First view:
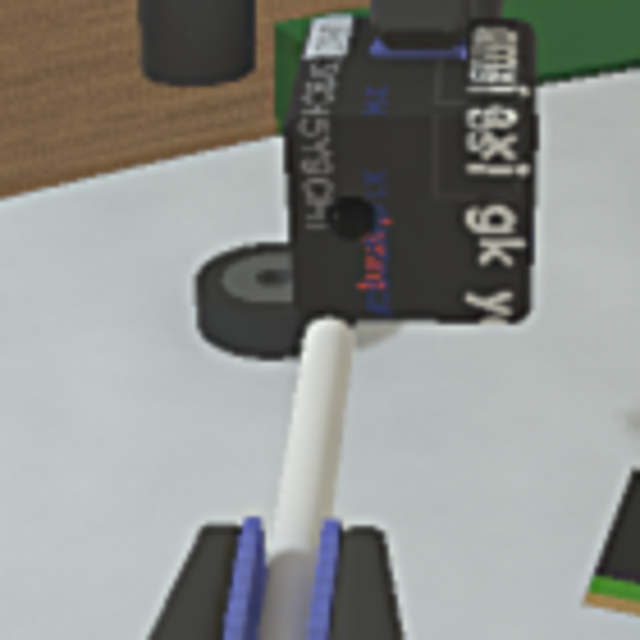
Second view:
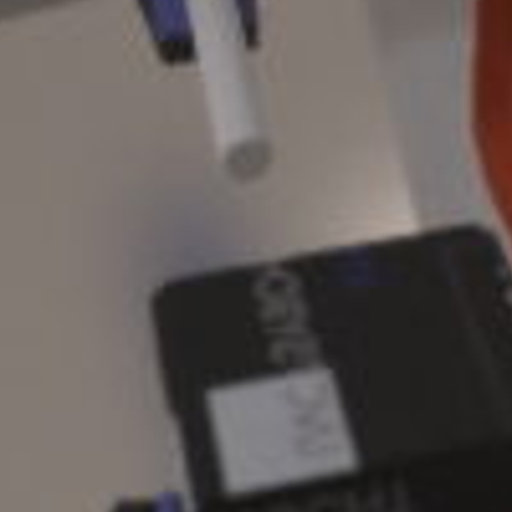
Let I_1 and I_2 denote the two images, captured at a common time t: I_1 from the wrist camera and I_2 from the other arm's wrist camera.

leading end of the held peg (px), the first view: [330, 336]
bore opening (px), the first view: [351, 218]
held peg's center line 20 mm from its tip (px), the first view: [310, 473]
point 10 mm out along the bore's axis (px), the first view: [343, 268]
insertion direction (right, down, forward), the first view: [0.01, -0.73, 0.68]
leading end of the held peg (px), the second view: [246, 160]
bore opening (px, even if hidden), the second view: [323, 323]
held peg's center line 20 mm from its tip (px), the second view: [222, 53]
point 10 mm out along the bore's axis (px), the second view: [302, 251]
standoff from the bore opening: 25.7 mm
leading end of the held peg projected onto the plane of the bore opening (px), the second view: [292, 330]
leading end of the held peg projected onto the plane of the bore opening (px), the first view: [351, 199]
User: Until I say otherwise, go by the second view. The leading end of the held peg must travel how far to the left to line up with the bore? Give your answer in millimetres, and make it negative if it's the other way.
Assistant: -2.5
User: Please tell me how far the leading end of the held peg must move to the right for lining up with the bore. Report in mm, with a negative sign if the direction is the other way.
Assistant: 2.5
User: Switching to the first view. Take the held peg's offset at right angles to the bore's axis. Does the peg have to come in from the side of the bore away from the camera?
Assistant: No
